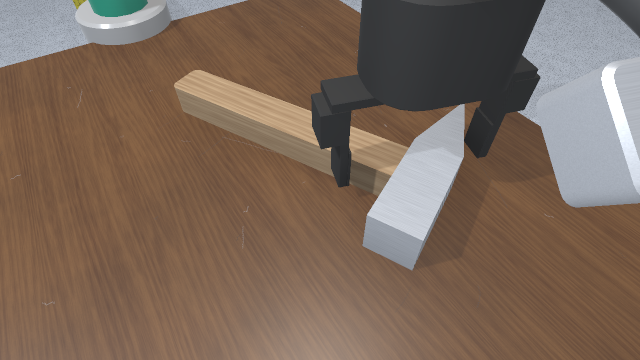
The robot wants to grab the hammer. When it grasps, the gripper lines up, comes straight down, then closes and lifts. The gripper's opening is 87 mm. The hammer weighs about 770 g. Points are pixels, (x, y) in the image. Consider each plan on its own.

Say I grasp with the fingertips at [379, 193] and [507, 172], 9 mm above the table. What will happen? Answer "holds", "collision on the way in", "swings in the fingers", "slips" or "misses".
collision on the way in

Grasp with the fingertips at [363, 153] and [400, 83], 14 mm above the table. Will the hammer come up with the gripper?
No.
